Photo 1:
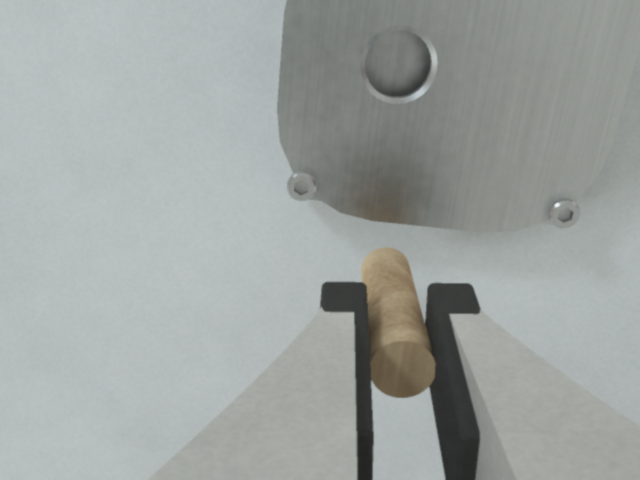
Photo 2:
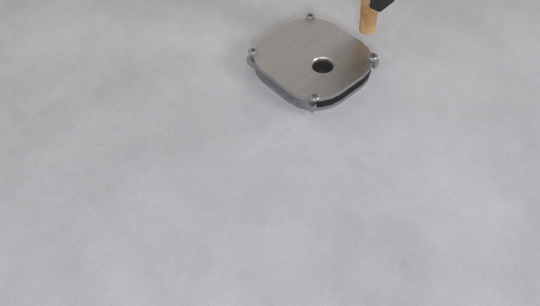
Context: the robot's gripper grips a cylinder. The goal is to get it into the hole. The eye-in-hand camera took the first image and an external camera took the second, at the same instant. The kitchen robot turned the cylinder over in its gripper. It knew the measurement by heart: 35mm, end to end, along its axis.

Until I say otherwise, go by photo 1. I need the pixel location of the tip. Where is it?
[385, 269]
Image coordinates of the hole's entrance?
[398, 65]
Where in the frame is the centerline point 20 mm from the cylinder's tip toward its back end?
[394, 320]
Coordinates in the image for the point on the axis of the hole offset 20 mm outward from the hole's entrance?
[409, 86]
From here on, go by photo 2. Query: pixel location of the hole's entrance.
[322, 64]
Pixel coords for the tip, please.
[367, 29]
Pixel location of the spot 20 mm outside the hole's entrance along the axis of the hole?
[324, 34]
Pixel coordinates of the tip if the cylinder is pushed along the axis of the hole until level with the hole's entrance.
[367, 30]
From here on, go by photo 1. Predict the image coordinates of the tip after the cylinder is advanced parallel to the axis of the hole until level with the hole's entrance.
[385, 269]
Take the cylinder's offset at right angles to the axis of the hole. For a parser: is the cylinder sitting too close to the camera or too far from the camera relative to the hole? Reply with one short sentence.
It is too far from the camera.
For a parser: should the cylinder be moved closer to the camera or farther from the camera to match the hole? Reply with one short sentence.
It should be moved closer to the camera.
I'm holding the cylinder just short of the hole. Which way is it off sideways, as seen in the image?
Left.
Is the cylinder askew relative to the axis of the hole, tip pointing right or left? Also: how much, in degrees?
1° left
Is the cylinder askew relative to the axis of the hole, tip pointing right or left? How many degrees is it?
1° left
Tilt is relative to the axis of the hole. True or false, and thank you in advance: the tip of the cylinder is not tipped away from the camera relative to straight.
False
